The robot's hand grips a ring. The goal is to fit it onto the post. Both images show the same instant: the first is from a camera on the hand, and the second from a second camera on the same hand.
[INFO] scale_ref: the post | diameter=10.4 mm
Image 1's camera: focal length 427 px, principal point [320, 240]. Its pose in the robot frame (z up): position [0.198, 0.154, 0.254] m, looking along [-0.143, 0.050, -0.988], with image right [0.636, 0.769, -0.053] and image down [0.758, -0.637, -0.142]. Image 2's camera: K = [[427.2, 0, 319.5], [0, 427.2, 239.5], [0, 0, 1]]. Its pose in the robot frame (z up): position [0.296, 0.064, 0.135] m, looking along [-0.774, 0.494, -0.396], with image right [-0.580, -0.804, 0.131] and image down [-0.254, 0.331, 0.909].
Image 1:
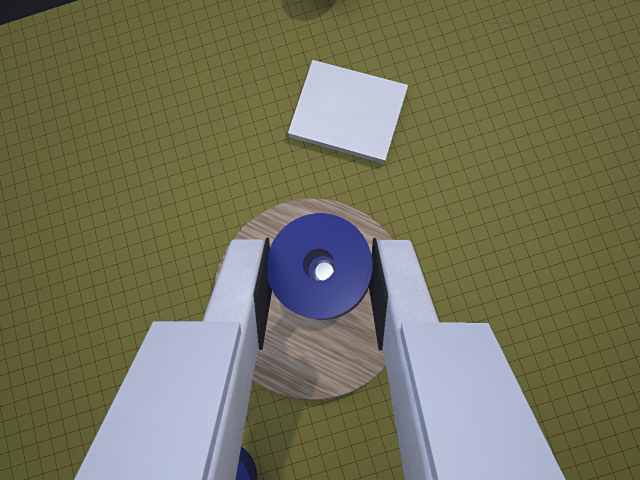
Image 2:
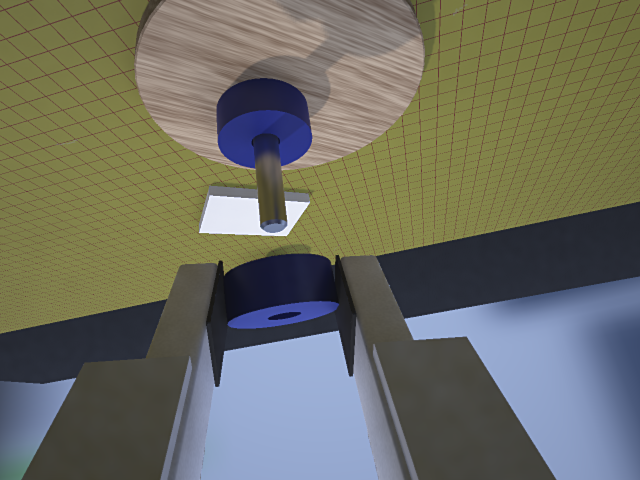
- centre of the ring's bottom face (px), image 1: [323, 270]
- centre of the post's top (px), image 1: [324, 271]
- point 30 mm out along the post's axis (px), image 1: [320, 265]
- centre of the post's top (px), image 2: [274, 228]
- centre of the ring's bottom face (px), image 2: [277, 271]
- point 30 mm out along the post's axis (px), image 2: [281, 305]
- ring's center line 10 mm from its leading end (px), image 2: [281, 298]
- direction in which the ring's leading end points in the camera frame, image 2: [-0.18, -0.93, 0.33]
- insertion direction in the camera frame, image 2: [-0.13, -0.91, 0.40]
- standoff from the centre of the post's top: 18 mm
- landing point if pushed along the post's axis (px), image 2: [273, 227]
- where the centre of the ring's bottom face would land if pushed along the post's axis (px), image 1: [324, 273]
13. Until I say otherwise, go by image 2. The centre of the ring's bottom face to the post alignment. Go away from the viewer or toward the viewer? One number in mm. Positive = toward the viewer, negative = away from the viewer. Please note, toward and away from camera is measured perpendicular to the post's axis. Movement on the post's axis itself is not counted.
-1
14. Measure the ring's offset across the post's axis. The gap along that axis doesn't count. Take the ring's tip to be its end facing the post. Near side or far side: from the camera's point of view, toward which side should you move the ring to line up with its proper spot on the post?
Far side
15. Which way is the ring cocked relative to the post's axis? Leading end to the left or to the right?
left
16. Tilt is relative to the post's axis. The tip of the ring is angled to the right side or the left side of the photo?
It is angled to the left side.
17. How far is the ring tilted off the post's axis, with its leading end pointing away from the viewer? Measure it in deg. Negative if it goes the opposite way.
-4
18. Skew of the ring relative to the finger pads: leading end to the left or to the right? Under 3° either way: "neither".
left
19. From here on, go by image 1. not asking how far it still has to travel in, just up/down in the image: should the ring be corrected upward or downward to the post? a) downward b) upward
b
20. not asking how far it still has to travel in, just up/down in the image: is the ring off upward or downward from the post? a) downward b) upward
a
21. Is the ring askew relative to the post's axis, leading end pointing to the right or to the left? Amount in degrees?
3° right
